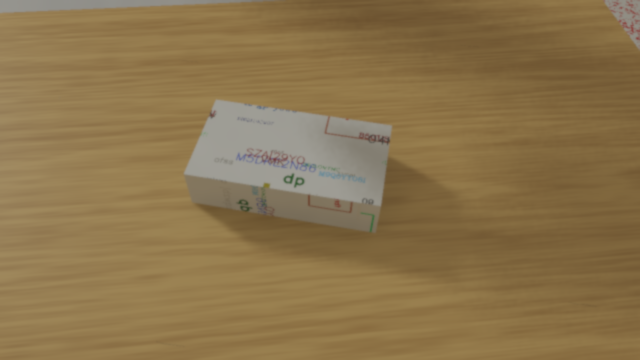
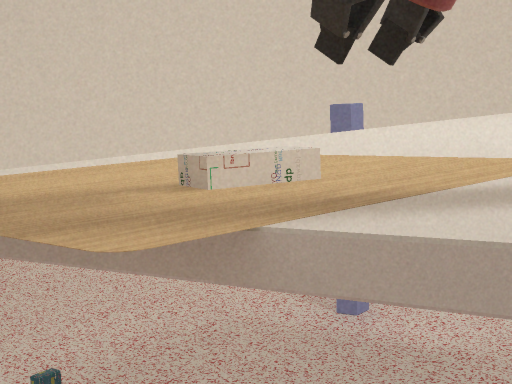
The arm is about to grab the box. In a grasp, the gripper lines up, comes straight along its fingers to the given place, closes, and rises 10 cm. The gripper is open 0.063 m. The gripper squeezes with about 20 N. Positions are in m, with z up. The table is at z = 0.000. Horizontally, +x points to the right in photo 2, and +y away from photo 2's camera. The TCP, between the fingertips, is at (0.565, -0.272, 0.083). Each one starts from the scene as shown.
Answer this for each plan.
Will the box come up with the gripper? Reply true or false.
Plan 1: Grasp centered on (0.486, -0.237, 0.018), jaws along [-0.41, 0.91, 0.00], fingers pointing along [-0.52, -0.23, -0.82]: true
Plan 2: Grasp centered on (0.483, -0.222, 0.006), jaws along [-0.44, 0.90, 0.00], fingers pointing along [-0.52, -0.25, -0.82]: false
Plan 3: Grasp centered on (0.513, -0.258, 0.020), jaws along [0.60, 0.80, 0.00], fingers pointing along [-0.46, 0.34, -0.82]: false
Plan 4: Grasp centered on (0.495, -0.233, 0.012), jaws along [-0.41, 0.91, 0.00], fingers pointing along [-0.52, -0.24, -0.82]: true
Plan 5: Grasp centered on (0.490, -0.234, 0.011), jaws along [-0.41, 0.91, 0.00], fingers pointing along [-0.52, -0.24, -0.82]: true
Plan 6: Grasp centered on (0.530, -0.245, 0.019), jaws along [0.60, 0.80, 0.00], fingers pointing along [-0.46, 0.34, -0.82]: false
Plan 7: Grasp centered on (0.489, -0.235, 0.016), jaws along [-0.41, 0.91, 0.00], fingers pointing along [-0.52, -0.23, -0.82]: true
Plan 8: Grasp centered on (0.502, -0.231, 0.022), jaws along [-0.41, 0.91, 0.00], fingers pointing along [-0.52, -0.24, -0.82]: true
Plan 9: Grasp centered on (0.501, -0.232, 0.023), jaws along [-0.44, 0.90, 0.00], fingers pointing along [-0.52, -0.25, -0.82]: true
